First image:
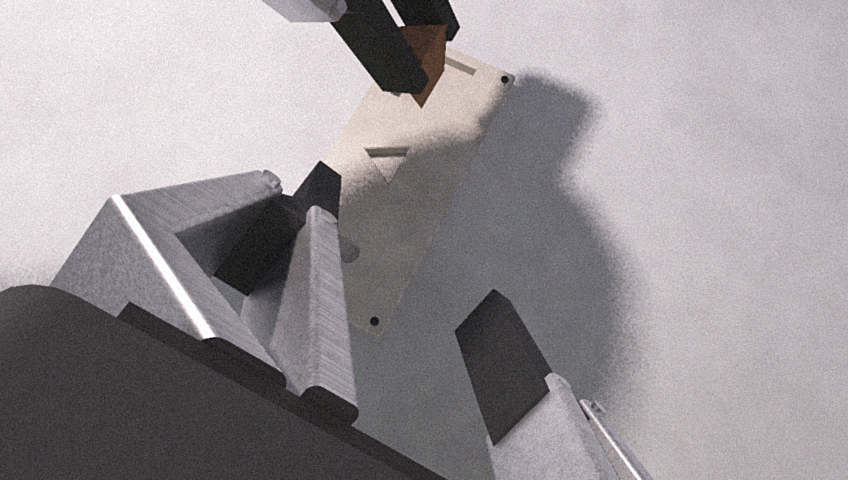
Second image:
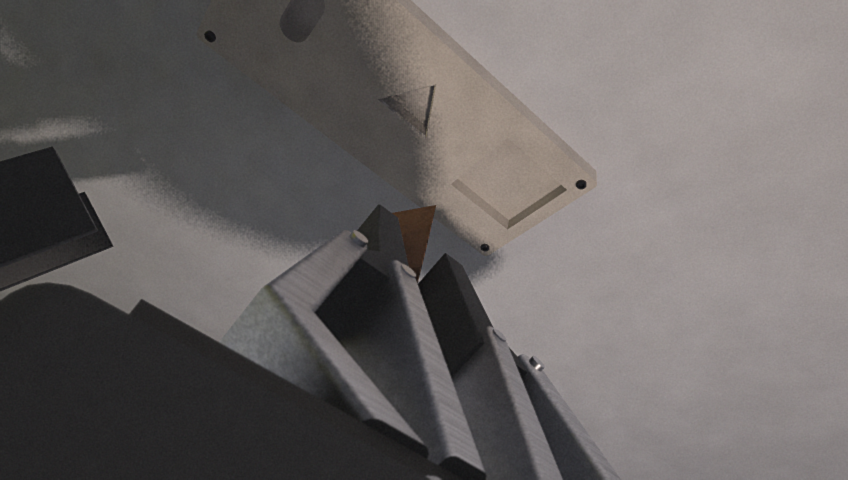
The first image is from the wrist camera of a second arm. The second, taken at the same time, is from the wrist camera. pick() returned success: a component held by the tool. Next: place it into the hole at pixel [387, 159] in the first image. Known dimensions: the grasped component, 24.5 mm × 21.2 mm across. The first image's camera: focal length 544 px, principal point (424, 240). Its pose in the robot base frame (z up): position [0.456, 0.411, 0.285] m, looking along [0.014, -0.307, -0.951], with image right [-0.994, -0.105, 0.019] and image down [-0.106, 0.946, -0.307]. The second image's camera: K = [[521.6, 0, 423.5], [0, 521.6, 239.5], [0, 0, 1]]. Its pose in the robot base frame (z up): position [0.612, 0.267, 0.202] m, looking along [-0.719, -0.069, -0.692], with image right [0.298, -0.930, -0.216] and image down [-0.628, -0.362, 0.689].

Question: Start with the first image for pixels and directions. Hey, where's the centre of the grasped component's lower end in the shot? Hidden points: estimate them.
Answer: (419, 85)
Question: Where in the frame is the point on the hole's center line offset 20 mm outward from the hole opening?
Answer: (386, 142)
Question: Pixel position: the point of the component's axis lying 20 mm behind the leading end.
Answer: (420, 58)
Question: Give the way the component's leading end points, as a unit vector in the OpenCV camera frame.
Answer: [-0.01, 0.34, 0.94]
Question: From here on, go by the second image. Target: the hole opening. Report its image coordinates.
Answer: (413, 108)
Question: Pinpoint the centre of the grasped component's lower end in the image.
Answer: (413, 221)
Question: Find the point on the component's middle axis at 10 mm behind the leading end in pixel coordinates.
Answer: (408, 239)
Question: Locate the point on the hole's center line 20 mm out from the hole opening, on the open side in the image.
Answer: (401, 133)
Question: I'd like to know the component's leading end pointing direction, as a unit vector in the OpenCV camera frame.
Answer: [0.18, -0.69, 0.70]
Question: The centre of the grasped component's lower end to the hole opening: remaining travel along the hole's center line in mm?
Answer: 49.1 mm
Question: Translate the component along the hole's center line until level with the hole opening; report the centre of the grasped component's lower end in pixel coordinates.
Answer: (438, 150)
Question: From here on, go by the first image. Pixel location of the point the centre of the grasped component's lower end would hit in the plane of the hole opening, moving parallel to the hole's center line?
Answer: (418, 135)
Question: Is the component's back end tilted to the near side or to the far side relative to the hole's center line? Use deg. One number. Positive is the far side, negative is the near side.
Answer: 2
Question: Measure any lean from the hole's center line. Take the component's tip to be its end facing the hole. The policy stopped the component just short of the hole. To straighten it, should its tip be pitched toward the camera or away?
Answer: Its tip should be pitched away from the camera.
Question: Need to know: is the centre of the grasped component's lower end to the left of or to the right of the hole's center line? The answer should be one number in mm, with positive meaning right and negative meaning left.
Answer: 18.0
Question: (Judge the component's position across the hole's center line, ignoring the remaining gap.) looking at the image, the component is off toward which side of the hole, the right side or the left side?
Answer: the right side
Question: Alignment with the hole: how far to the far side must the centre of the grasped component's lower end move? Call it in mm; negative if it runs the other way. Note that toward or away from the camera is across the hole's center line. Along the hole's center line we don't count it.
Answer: -14.8
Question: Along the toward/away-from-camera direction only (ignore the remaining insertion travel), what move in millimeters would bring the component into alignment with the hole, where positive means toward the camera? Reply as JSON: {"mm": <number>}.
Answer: {"mm": 14.8}
